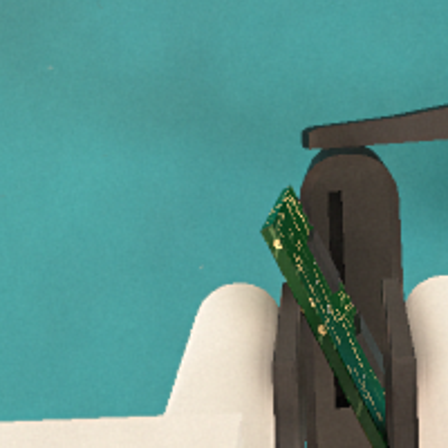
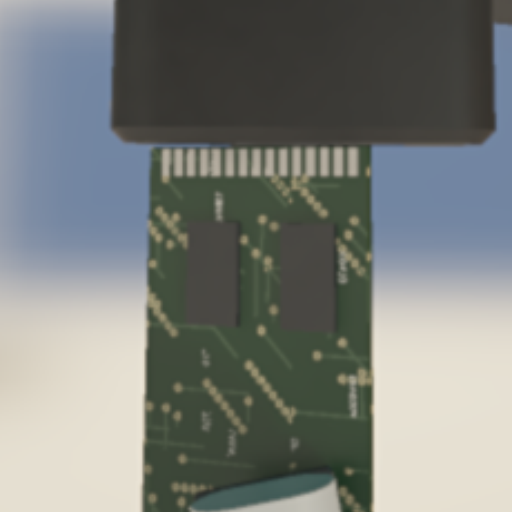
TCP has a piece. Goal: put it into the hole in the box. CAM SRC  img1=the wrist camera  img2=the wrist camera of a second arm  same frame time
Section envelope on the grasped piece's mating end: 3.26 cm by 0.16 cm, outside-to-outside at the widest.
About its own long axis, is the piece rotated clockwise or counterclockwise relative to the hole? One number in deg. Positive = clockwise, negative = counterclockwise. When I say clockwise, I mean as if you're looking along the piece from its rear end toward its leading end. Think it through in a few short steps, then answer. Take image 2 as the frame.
Across its leading end, its midline runs from [153, 147] to [369, 144]
Matched to the hole, that would run from [135, 145] to [378, 146]
So it's rolled about 27° counterclockwise
Answer: -27
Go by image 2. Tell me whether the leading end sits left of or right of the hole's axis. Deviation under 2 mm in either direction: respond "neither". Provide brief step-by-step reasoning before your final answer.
Leading end at [257, 146], hole at [279, 144]
Gap along the axis ≈ 0.2 mm
Pushed straight in, it lands at [257, 144]
Its miss has a component of 22.6 px left
Scale that way ≈ 7.44 px/mm
Offset = 22.6 / 7.44 = 3.0 mm
Answer: left
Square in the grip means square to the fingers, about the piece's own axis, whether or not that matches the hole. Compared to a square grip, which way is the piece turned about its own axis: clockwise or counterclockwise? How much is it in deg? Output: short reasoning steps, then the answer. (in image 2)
Across its leading end, its midline runs from [153, 147] to [369, 144]
Square in the fingers, that would run from [135, 145] to [378, 146]
So it's rolled about 27° counterclockwise
Answer: 27° counterclockwise
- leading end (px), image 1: [334, 278]
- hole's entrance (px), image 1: [338, 297]
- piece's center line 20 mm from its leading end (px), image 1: [334, 304]
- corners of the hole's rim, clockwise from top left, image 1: [327, 191], [341, 190], [349, 407], [335, 408]
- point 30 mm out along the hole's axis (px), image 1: [339, 343]
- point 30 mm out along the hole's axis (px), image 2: [277, 378]
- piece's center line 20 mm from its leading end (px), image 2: [255, 299]
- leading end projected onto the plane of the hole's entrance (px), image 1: [334, 277]
